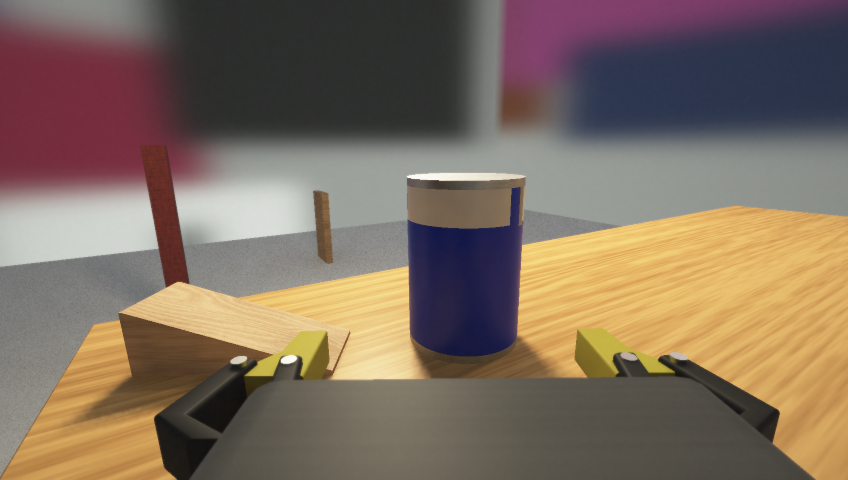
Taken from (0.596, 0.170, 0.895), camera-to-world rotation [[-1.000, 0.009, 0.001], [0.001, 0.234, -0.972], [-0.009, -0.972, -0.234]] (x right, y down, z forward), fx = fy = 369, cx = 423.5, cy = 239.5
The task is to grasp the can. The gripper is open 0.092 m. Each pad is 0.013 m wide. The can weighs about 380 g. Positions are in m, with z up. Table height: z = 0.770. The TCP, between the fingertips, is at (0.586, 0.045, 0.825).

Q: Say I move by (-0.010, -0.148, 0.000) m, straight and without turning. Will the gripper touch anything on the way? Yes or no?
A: Yes

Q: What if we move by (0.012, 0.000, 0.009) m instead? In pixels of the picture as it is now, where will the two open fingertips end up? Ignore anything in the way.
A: (295, 325) and (546, 323)

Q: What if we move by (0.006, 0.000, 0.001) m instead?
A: (312, 343) and (560, 341)

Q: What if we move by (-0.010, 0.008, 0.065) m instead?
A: (338, 171) and (635, 169)

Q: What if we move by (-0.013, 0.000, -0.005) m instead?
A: (364, 358) and (609, 356)
